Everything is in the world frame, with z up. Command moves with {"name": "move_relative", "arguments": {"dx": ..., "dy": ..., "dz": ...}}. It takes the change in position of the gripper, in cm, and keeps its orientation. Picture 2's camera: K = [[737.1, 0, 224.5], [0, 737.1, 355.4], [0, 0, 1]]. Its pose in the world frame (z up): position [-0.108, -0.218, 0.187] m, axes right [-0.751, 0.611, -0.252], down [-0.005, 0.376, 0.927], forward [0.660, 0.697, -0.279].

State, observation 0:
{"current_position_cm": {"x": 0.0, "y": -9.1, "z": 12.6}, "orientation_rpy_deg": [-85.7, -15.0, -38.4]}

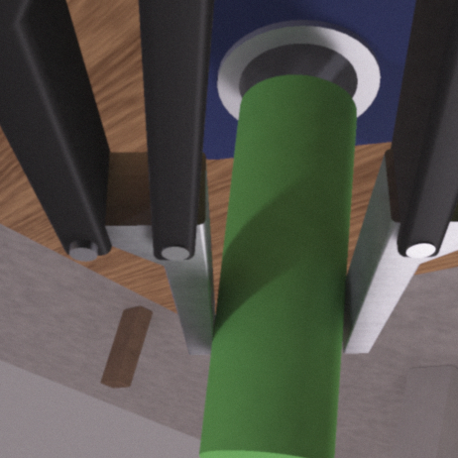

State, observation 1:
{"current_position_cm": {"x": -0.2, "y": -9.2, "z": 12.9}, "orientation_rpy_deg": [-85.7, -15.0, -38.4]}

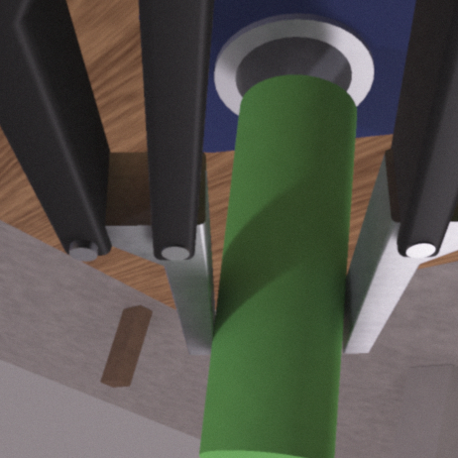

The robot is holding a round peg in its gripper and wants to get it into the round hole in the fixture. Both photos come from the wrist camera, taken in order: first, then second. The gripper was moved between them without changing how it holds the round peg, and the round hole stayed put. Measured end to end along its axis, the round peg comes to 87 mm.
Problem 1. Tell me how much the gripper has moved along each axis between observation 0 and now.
{"x": -0.2, "y": -0.1, "z": 0.3}

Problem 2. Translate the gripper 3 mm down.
{"name": "move_relative", "arguments": {"dx": 0.0, "dy": 0.0, "dz": -0.3}}
